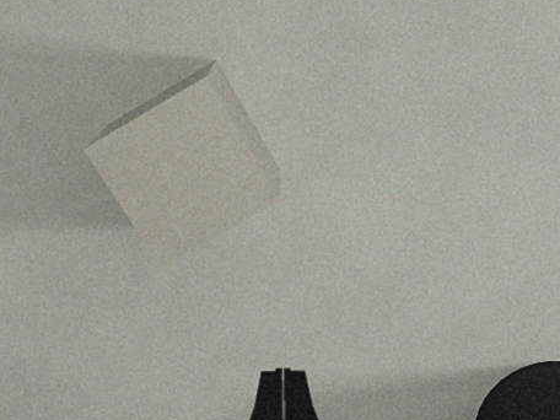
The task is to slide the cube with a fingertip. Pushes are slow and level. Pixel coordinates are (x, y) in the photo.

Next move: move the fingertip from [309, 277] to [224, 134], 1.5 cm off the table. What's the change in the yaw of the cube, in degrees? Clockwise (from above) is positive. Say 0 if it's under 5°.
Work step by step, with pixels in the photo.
In the photo, it goes mostly up.
The center of mass is at [189, 159]. Projected to the push's height, it's at [191, 154].
The push's line passes right of the center of mass.
Pushing up, right of the center of mass, turns it counterclockwise.
Answer: -36
